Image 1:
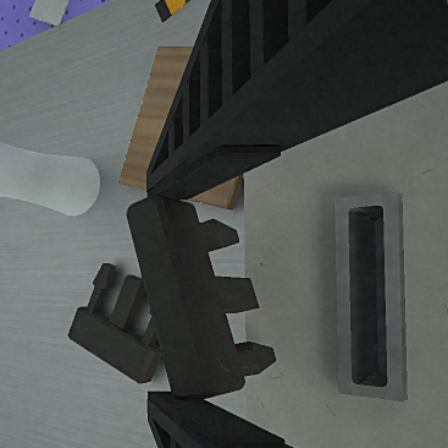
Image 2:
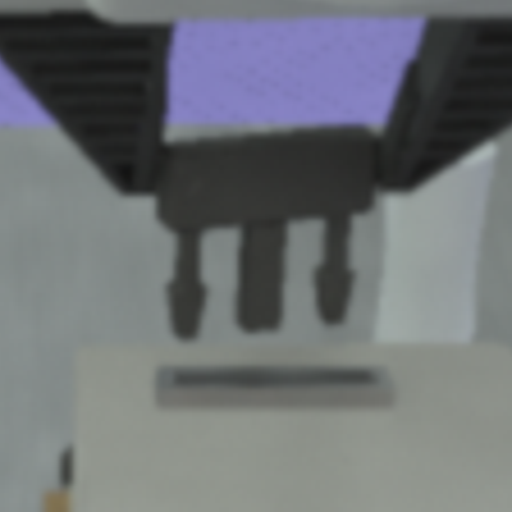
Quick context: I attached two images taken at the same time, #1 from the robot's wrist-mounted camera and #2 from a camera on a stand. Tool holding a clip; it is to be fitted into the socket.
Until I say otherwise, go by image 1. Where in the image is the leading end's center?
(244, 295)
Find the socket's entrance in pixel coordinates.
(367, 295)
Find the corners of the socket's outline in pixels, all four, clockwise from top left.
(348, 208), (383, 204), (387, 387), (351, 383)
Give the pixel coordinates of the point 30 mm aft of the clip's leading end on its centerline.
(178, 295)
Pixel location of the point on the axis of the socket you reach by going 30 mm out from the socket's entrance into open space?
(315, 294)
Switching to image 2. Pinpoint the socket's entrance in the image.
(273, 377)
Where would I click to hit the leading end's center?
(258, 328)
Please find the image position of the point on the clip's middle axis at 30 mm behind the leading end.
(267, 165)
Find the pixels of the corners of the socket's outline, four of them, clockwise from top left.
(168, 371), (375, 371), (380, 384), (170, 384)
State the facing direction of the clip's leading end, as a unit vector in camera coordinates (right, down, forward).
[0.04, 0.90, 0.44]
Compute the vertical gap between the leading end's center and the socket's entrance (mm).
0.1 mm
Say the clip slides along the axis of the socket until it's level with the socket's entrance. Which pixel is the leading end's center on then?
(258, 328)
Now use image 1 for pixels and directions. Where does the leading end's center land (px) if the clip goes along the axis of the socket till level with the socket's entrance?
(244, 295)
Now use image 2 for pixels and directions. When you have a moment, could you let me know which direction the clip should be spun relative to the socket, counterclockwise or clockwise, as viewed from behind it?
Clockwise
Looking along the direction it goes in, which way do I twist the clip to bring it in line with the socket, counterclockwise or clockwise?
Twist it 15° clockwise.
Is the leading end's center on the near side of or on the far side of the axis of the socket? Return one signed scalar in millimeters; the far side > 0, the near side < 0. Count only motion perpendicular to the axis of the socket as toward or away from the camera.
22.3
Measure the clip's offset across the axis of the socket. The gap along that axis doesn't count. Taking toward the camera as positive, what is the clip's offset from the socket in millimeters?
-22.3 mm
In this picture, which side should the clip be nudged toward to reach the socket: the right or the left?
It should be nudged toward the right.
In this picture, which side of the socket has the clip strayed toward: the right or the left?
It has strayed toward the left.
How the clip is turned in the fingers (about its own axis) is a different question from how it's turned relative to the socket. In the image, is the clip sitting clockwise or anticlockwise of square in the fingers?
anticlockwise
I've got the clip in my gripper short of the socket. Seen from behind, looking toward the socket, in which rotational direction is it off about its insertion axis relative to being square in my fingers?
Counter-clockwise
